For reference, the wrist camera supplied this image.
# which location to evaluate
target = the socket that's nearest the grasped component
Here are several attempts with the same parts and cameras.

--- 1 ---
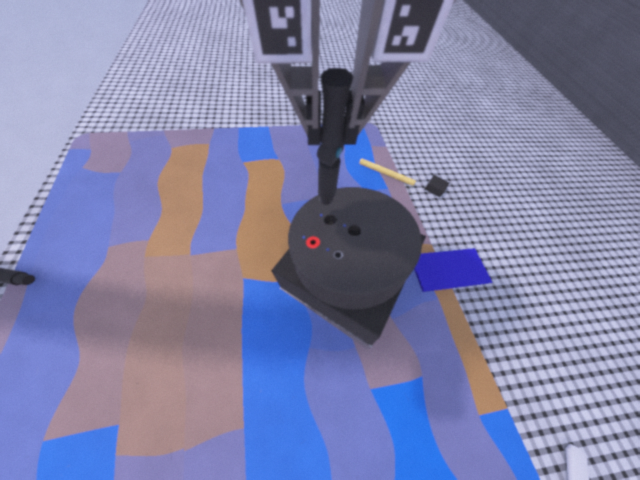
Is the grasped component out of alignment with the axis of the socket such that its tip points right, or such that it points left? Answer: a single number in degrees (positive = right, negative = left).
-5

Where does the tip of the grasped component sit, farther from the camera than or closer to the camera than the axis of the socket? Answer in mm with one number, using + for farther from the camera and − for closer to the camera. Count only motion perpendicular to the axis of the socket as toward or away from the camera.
3.4

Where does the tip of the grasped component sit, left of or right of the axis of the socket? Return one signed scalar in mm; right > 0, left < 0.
-2.5

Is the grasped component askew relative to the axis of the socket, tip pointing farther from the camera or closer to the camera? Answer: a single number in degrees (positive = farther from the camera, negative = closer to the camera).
9
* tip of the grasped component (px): (326, 199)
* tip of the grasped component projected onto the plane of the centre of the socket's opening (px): (327, 216)

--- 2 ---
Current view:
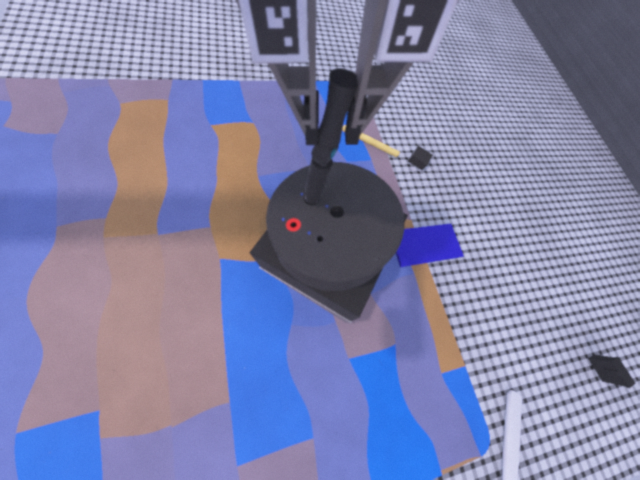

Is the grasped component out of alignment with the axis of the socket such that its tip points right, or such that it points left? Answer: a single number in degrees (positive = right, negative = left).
-10

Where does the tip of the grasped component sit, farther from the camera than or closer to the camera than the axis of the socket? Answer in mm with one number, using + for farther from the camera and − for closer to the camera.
-1.4

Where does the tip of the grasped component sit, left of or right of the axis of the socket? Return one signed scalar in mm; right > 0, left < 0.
0.1
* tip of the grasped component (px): (311, 199)
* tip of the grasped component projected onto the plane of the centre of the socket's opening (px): (311, 200)

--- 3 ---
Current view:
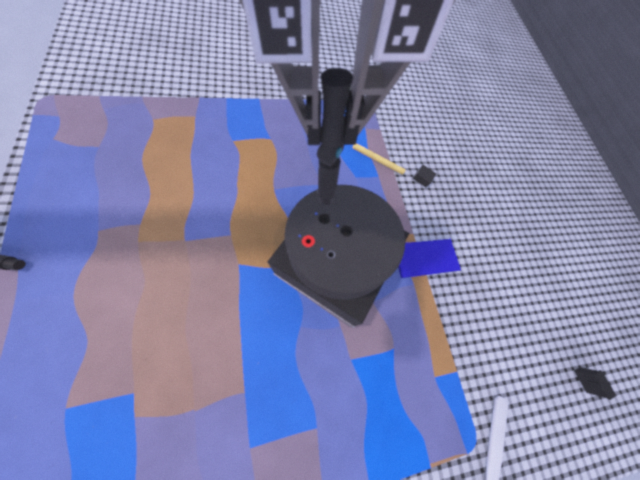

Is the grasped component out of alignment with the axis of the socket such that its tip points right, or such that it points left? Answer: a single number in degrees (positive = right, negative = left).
0

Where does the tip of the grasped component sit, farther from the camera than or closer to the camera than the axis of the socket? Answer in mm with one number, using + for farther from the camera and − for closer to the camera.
0.0

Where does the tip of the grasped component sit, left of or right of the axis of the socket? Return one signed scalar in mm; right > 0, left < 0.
0.0

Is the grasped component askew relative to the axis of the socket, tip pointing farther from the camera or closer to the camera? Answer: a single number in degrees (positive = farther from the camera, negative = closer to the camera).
0
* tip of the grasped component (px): (326, 199)
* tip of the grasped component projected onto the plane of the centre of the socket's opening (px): (324, 218)

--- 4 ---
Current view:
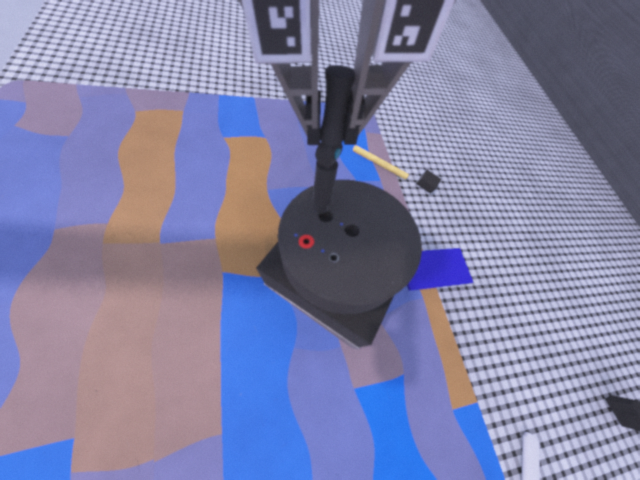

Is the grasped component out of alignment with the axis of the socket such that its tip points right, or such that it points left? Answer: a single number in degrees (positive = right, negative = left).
-2

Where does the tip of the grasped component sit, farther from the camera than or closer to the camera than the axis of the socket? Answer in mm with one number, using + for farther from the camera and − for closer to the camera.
3.6

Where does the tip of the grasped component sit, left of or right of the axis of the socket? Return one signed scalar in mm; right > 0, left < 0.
-4.1

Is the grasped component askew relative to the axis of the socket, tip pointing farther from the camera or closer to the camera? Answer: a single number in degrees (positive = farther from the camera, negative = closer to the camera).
-5
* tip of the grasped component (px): (320, 208)
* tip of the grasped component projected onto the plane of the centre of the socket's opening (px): (320, 211)

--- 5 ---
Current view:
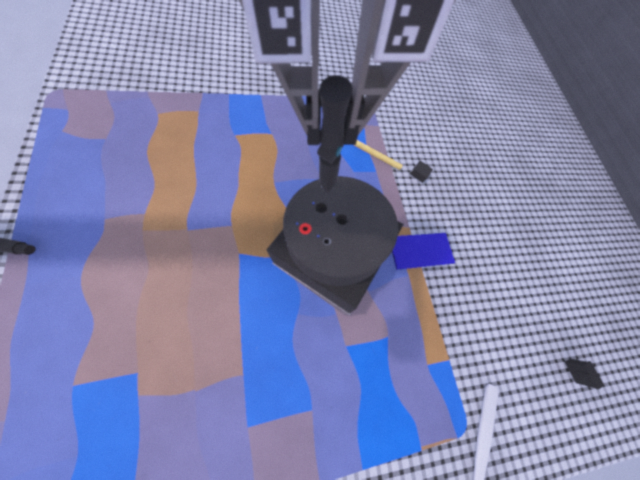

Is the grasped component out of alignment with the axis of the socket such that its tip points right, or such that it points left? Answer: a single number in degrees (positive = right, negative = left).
0

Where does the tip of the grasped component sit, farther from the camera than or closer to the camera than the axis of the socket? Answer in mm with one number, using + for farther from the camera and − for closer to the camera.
-1.3

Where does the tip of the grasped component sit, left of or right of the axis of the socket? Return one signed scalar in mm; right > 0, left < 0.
3.7

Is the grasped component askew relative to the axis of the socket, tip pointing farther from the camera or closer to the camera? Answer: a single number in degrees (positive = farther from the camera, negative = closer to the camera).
12
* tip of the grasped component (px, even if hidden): (327, 186)
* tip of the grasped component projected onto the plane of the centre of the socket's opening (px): (325, 209)

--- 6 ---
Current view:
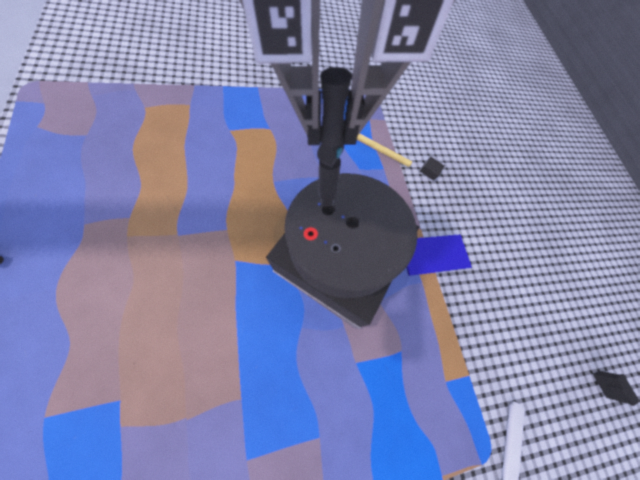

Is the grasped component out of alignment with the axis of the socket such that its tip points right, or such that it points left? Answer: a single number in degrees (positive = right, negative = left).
1

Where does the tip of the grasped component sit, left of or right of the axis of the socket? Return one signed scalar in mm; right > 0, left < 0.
-1.5

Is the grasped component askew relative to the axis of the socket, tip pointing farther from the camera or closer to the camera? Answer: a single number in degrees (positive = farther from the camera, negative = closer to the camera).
-2
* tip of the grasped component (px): (327, 201)
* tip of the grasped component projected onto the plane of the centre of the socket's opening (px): (326, 209)

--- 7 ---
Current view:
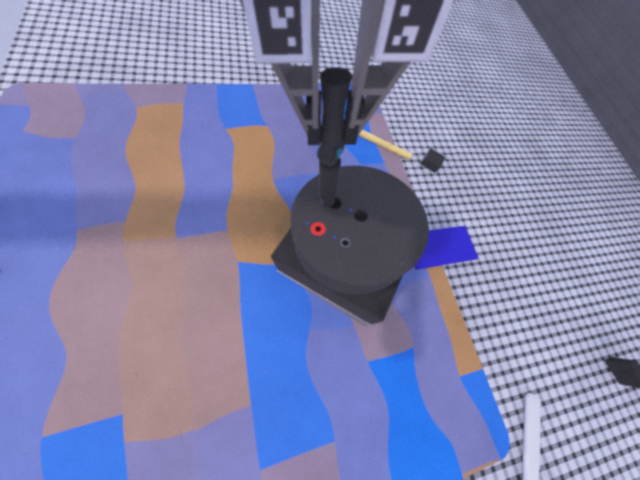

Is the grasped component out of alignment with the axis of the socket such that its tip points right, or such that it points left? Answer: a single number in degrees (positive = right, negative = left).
1

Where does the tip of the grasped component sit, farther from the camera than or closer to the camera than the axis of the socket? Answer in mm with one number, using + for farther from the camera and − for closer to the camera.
-1.2

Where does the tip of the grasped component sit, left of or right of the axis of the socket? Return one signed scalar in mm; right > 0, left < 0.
-5.4

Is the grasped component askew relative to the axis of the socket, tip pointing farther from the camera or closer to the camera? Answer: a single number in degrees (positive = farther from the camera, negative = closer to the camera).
-1
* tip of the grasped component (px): (327, 201)
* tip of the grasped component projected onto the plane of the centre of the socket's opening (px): (327, 203)

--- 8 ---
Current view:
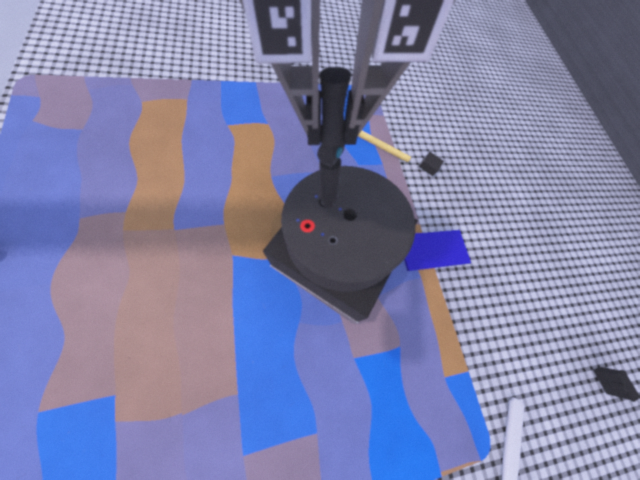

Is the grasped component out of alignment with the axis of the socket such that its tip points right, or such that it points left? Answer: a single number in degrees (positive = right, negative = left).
2

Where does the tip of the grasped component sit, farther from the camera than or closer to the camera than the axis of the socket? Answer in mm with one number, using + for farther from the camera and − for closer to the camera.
-5.2

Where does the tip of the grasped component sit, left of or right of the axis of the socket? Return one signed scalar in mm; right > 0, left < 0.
1.9

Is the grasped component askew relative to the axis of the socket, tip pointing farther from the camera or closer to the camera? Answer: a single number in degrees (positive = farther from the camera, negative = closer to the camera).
-3
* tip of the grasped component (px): (328, 202)
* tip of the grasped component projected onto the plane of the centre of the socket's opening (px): (327, 207)
